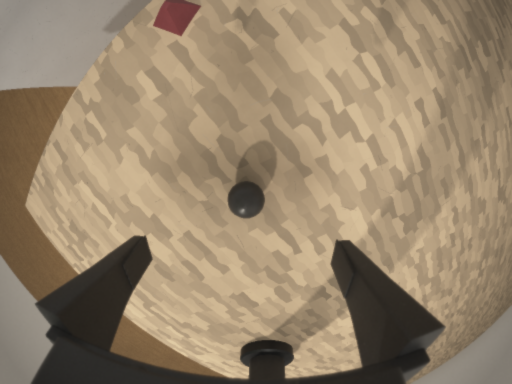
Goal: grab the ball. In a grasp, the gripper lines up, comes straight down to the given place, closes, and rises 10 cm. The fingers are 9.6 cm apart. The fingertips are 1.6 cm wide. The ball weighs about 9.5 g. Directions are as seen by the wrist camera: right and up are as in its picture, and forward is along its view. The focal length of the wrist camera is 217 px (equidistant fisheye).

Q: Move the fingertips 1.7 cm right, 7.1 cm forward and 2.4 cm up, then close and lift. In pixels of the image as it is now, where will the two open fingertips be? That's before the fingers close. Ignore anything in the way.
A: (207, 199) and (323, 200)

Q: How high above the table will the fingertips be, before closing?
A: 2.0 cm

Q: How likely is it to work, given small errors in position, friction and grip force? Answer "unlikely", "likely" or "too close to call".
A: too close to call

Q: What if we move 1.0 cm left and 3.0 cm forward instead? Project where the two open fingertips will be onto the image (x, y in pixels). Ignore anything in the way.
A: (157, 236) and (302, 240)

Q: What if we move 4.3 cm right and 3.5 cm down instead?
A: (229, 312) and (390, 300)
